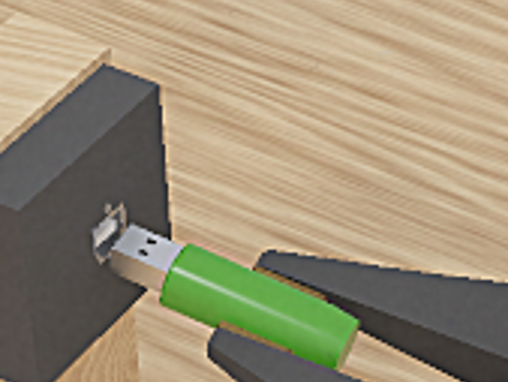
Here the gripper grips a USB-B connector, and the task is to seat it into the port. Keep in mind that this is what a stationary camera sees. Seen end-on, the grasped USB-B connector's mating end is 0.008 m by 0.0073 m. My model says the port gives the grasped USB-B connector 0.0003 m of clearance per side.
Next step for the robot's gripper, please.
Tilt the USB-B connector's rear end 2 degrees toward the top of the picture and 16 degrees toward the viewer, pivoting on its tip. Twist it 2 degrees anticlockwise, as seen from its rear end. Shift the USB-B connector 2 mm toward the top of the picture and 1 mm toward the viewer. Then push it straight in.
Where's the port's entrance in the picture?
(109, 235)
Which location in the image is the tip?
(117, 248)
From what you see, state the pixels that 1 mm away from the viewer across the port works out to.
2.5
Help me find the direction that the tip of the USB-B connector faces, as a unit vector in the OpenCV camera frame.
[-0.92, -0.39, 0.07]
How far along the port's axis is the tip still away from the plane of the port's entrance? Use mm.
2 mm
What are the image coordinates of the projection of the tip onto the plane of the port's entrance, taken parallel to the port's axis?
(109, 245)
